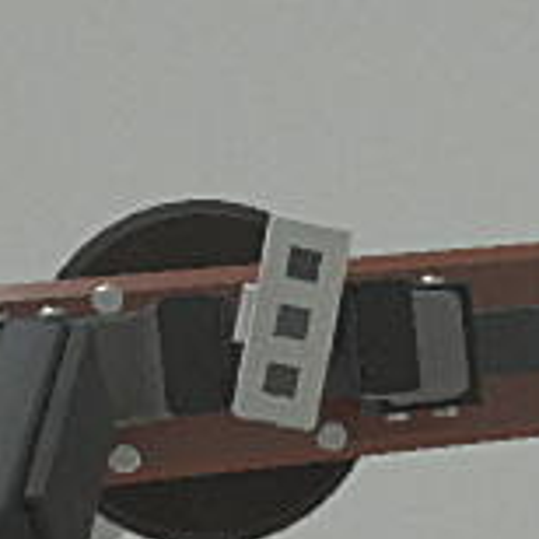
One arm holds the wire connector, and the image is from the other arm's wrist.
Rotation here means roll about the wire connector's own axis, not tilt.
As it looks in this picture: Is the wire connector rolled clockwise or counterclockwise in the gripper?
Clockwise
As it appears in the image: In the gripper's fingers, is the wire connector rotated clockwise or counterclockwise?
Clockwise
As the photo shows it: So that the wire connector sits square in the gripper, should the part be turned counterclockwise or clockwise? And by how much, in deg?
17 degrees counterclockwise
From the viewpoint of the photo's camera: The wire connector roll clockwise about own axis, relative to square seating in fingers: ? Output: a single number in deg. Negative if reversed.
+17
